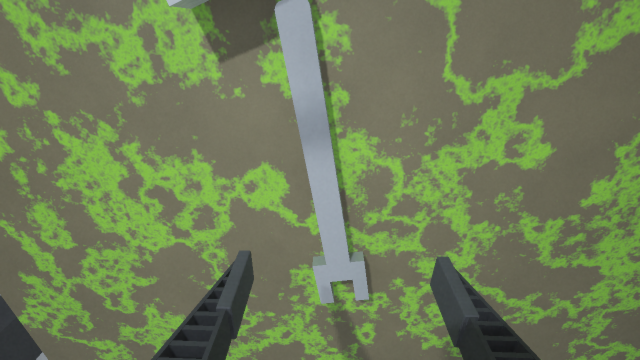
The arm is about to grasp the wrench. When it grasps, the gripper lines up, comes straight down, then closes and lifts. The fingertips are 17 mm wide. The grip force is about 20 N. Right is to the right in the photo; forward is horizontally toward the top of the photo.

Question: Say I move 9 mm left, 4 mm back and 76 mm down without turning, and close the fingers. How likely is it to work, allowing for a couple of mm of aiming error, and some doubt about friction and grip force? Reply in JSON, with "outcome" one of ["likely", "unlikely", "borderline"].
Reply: {"outcome": "borderline"}
